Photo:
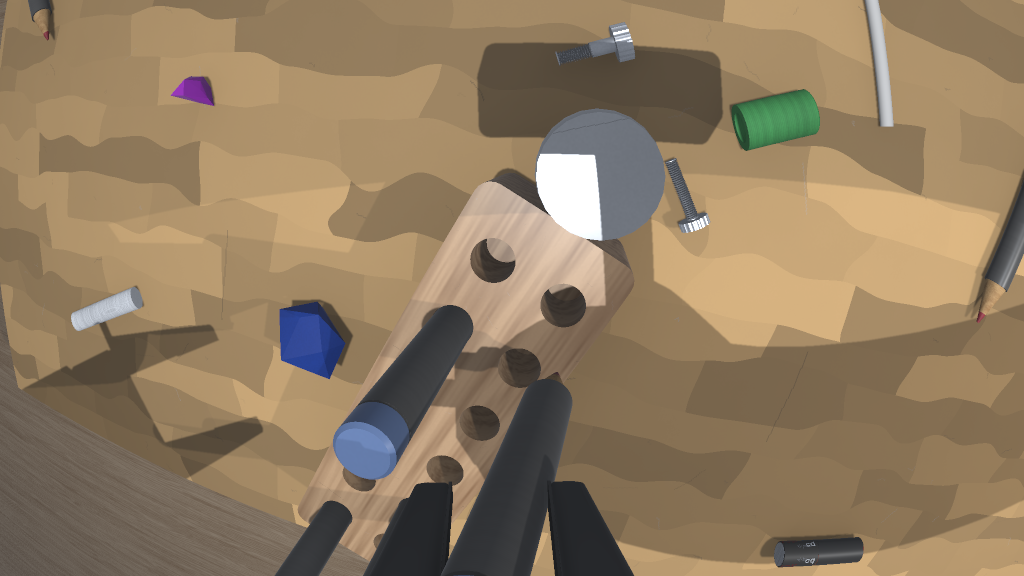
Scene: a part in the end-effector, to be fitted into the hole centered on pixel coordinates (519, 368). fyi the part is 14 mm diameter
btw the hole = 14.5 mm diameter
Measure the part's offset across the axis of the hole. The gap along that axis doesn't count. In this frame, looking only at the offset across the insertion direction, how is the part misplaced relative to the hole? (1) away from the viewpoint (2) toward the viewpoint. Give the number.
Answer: 2
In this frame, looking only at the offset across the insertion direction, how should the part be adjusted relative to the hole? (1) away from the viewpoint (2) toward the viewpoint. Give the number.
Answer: 1
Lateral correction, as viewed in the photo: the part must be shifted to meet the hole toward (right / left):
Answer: Left
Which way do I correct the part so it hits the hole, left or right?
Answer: left
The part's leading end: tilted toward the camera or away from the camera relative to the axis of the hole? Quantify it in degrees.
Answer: 1° away
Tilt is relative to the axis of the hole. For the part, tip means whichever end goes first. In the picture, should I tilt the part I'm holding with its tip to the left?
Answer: Yes
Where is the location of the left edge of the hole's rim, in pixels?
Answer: (497, 363)
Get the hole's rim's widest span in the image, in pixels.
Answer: 43
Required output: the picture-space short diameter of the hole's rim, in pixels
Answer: 39
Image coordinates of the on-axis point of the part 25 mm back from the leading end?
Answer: (545, 409)
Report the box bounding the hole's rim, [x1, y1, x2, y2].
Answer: [497, 348, 540, 387]
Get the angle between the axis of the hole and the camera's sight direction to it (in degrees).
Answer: 25
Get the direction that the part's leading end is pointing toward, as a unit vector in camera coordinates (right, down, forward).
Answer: [0.20, -0.23, 0.95]
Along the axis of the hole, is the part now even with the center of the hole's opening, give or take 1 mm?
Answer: No
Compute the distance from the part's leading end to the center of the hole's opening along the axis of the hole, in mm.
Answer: 8.1
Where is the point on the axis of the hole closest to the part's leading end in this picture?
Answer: (516, 378)
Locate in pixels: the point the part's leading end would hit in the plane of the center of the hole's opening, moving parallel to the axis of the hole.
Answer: (558, 363)
